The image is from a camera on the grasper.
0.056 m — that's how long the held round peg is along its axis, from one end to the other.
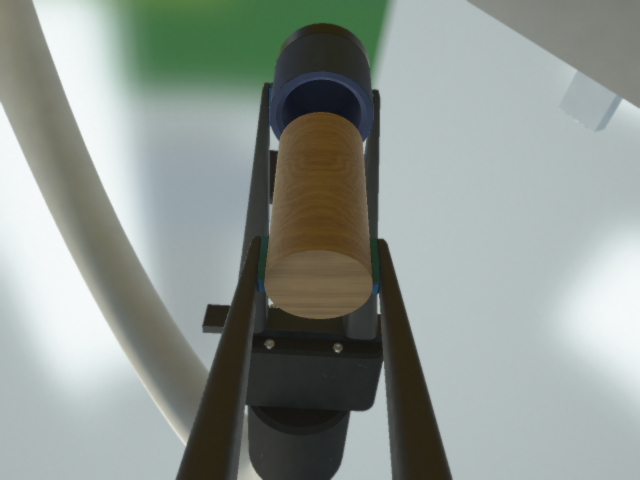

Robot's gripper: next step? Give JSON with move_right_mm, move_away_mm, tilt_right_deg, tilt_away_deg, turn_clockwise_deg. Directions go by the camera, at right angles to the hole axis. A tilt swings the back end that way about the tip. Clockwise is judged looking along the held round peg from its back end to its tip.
{"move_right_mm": 0.0, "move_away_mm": 0.0, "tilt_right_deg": 0, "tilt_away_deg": 0, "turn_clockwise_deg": 0}
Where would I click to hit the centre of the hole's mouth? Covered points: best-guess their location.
[321, 118]
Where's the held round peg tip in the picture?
[320, 148]
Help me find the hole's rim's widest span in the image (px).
80
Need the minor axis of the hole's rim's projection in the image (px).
68
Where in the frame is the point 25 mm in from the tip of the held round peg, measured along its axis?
[319, 202]
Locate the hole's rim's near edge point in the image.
[322, 82]
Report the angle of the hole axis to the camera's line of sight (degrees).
34
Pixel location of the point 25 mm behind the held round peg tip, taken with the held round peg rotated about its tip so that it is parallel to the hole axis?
[319, 202]
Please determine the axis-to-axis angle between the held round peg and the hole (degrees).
0
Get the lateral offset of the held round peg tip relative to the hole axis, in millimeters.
0.0
